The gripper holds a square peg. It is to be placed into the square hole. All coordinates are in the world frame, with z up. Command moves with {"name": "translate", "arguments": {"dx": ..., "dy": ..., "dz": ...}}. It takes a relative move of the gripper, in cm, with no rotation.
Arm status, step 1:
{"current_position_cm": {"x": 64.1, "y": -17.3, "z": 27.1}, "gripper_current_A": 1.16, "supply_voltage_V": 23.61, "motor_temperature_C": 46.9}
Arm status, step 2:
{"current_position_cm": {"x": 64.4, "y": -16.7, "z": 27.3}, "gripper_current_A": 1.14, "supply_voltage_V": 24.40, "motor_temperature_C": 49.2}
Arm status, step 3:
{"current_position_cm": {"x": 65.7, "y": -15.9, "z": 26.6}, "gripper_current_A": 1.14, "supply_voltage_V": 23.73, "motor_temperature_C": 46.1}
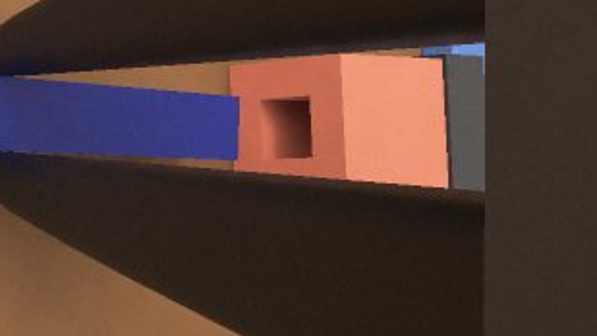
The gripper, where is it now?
{"x": 65.7, "y": -15.9, "z": 26.6}
